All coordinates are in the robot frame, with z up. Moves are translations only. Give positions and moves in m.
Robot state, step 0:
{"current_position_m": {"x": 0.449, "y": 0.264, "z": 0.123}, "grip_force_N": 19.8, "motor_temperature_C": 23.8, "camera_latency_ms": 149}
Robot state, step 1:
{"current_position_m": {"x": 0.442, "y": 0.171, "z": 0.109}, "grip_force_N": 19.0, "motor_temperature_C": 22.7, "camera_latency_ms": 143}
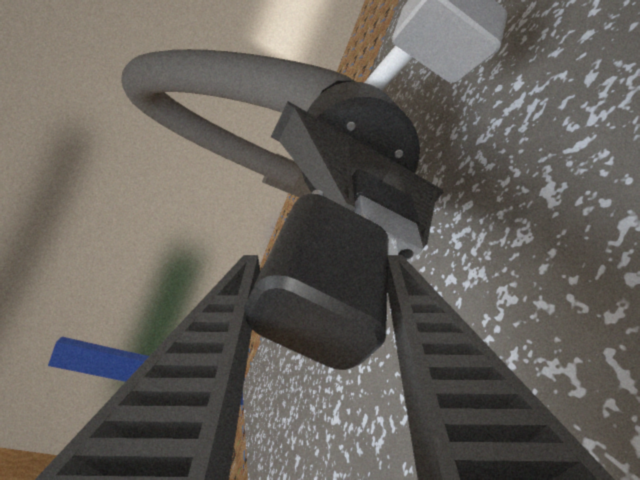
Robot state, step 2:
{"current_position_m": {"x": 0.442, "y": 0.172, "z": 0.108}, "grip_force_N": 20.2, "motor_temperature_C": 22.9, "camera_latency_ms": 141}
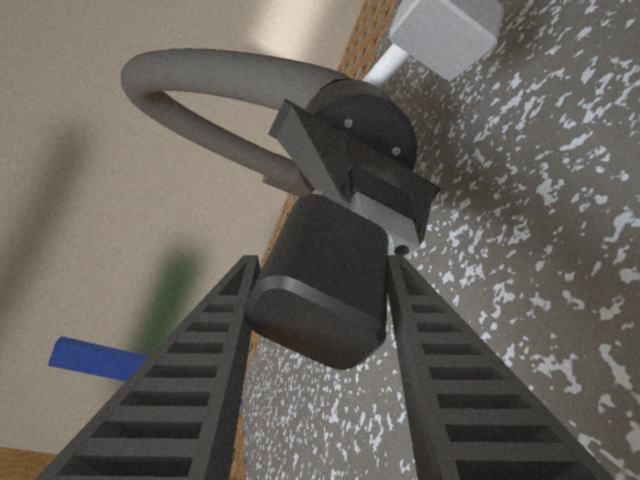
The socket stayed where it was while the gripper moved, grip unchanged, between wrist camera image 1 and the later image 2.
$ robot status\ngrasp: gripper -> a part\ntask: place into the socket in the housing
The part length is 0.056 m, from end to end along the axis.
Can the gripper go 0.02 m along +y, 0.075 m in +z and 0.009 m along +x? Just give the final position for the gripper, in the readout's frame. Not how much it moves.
{"x": 0.451, "y": 0.192, "z": 0.183}

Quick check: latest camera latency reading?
141 ms

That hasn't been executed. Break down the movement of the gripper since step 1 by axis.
{"x": 0.000, "y": 0.001, "z": -0.001}
